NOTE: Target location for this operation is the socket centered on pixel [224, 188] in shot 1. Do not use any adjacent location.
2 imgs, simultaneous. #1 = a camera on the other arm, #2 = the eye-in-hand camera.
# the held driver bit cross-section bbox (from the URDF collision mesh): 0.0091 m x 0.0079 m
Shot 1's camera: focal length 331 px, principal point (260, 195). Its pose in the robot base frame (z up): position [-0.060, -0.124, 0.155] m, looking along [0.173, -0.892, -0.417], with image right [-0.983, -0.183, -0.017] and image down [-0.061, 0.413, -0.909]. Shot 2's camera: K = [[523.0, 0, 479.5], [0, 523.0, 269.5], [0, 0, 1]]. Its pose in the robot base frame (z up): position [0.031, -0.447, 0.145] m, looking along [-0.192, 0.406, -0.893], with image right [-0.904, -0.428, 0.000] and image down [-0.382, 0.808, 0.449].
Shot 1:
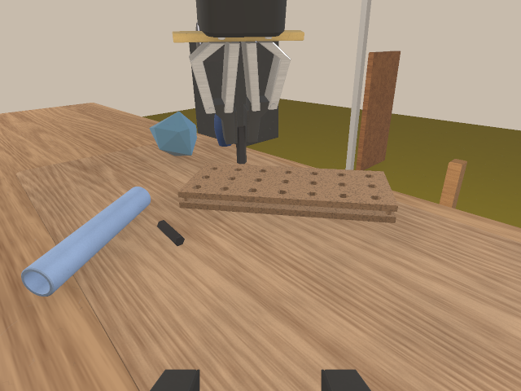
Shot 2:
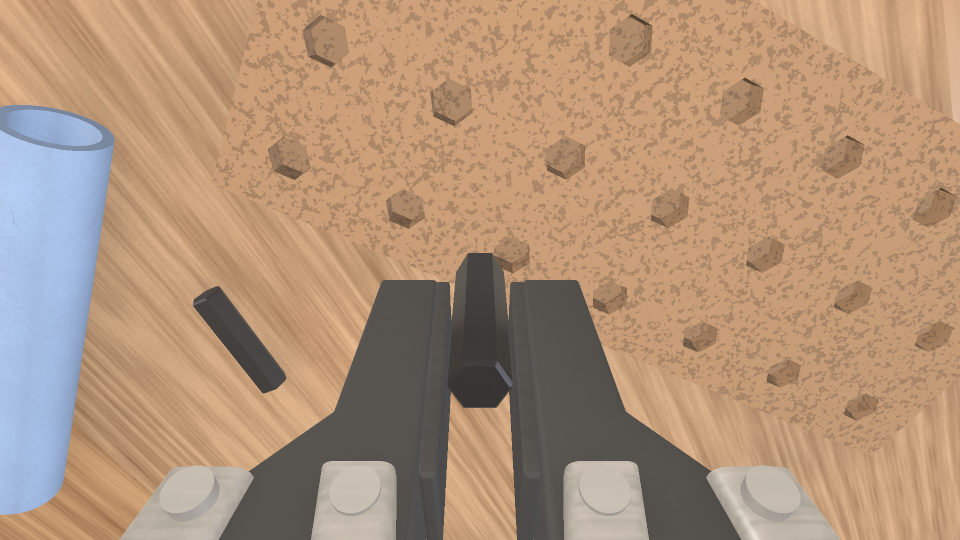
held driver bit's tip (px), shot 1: (241, 162)
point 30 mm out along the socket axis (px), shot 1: (222, 158)
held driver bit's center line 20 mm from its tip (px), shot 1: (241, 141)
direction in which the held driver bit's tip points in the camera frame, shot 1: [0.02, 0.91, 0.42]
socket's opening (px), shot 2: (405, 209)
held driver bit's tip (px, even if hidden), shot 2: (480, 270)
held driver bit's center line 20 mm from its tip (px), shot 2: (480, 327)
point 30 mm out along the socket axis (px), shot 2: (384, 266)
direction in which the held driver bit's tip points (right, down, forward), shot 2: [0.00, -0.45, 0.89]
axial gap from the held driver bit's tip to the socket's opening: 25 mm
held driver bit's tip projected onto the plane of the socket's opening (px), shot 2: (480, 222)
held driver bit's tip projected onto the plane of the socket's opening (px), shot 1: (242, 187)

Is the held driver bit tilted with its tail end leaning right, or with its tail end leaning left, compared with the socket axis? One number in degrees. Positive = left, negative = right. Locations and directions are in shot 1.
0.0
